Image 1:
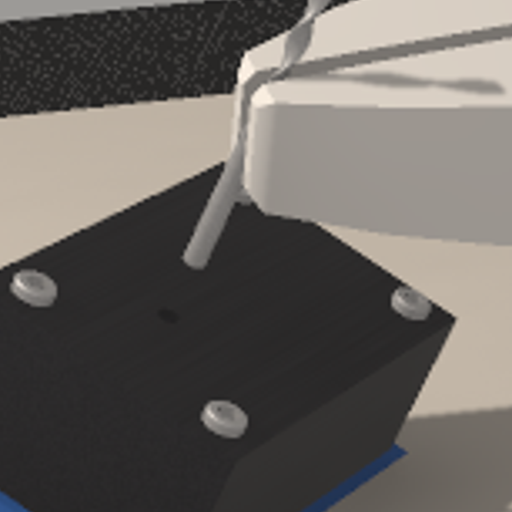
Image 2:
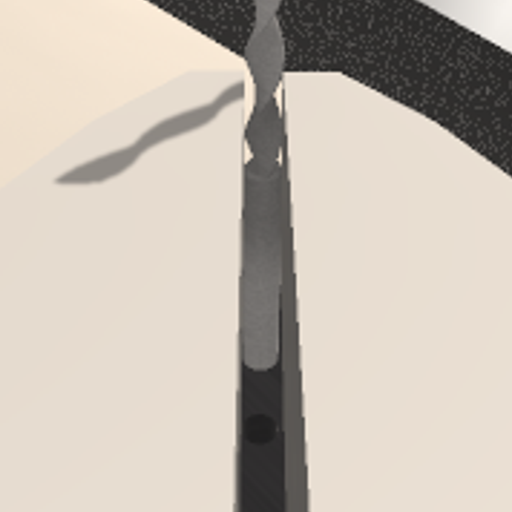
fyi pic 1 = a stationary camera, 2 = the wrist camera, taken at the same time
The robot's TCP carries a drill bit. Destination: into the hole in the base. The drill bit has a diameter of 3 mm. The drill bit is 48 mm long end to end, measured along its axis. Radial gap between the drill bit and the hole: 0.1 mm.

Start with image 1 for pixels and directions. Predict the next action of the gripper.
It's lined up and straight, so push it straight in.
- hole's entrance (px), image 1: (168, 316)
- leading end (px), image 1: (193, 262)
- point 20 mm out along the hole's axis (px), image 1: (227, 192)
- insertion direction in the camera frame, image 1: [-0.46, 0.79, 0.40]
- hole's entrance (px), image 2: (259, 429)
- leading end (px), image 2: (260, 358)
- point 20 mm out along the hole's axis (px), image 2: (261, 261)
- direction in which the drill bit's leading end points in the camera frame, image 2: [-0.02, 0.84, 0.54]
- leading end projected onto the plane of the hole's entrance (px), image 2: (259, 428)
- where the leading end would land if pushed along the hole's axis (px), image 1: (168, 315)
